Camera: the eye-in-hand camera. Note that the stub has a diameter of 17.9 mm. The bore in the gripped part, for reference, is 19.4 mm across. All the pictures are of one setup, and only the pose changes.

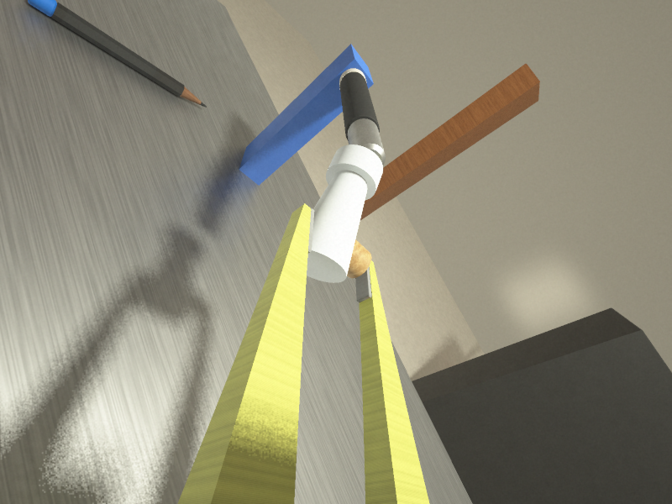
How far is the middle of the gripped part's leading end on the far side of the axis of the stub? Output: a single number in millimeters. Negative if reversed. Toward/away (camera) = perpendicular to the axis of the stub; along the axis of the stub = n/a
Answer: -7

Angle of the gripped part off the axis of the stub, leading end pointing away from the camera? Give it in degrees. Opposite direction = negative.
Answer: -12

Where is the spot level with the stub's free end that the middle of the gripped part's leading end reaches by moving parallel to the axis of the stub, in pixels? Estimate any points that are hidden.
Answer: (356, 152)

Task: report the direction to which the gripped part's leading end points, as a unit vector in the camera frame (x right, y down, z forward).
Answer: [0.33, -0.83, 0.45]

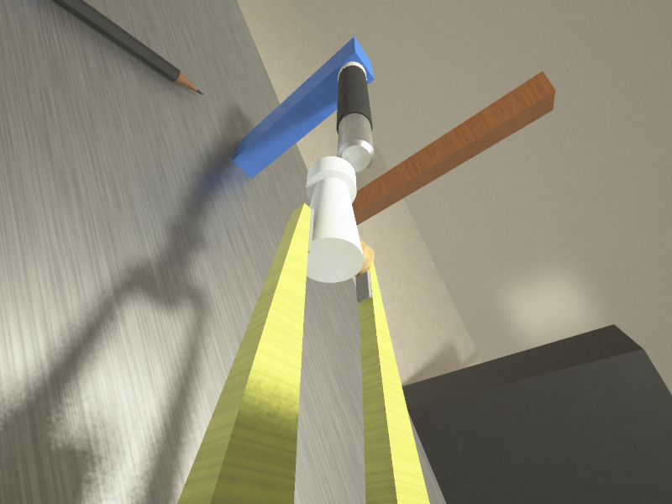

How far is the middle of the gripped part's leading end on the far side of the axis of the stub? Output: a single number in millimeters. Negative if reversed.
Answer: 10

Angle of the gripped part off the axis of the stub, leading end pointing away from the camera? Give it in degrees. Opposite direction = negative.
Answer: -1

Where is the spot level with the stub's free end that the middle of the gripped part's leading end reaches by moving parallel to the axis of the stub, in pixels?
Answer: (331, 177)

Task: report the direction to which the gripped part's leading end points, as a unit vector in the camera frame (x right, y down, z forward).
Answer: [0.00, -0.72, 0.69]
